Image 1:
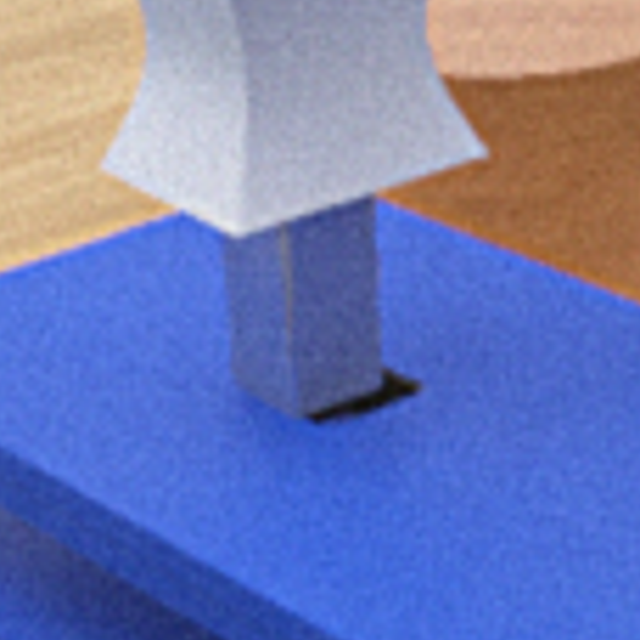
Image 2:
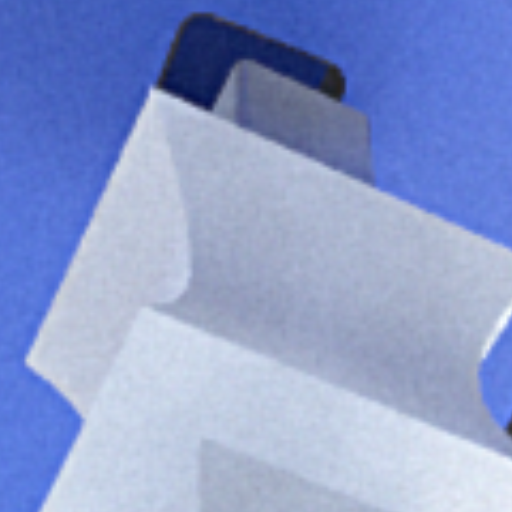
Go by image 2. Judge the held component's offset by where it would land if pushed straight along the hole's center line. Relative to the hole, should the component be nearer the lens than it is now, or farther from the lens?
Nearer

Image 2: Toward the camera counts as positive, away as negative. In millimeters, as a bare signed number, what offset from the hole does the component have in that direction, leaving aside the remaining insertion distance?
-1.5

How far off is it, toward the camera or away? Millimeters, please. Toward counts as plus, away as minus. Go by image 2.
-1.5 mm

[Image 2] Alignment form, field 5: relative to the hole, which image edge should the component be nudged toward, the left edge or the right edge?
Left edge

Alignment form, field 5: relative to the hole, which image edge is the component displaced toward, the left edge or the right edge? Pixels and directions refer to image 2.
Right edge

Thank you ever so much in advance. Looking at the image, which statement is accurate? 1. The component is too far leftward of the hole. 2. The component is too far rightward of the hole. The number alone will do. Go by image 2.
2

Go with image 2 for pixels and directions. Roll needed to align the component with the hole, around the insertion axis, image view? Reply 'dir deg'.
ccw 3.7

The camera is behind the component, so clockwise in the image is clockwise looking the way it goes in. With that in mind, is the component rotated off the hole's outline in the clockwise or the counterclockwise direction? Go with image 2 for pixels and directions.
It's rotated off in the clockwise direction.

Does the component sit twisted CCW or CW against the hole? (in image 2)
It sits twisted 3.7° CW.
